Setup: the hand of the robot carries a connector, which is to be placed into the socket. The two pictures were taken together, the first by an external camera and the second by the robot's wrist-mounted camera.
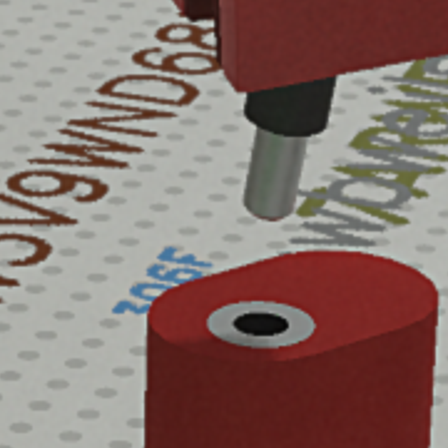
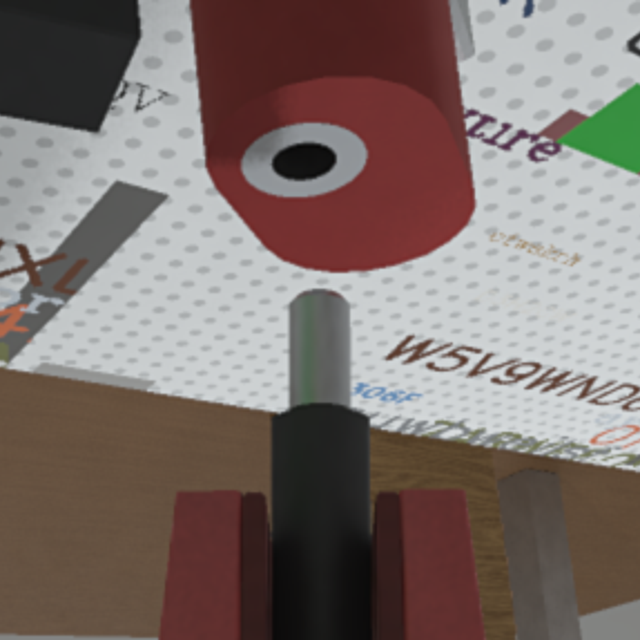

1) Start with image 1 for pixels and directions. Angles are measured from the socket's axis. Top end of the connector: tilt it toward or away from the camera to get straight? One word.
away

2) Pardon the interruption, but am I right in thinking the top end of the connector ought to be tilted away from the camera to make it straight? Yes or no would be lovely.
Yes

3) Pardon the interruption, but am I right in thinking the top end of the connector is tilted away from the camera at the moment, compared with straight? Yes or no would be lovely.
No

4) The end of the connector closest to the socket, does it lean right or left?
It leans left.
